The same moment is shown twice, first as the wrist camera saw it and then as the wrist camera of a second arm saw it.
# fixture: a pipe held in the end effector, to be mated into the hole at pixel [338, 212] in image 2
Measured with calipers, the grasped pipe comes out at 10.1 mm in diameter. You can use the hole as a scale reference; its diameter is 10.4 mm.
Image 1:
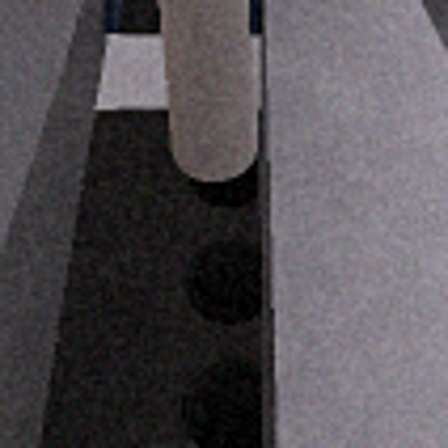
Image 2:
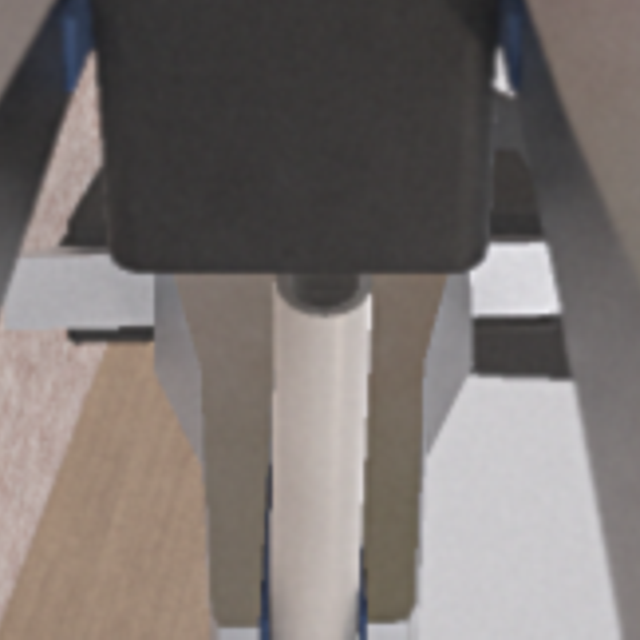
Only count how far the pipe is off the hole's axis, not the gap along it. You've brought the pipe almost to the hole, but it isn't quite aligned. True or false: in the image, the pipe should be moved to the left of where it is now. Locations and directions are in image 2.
False
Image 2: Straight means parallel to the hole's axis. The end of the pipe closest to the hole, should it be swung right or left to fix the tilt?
It should be swung left.
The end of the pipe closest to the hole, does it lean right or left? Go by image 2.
It leans right.
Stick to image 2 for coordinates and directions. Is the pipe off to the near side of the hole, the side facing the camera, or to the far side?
far
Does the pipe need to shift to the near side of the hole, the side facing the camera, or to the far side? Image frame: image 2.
near
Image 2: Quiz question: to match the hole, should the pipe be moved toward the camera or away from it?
Toward it
